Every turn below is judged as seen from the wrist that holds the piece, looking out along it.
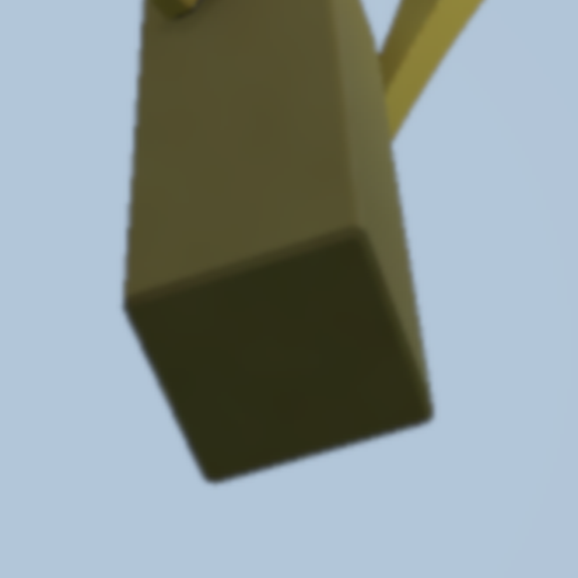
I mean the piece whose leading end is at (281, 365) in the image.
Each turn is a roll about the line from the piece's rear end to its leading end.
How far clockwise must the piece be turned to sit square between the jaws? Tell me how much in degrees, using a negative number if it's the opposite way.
19
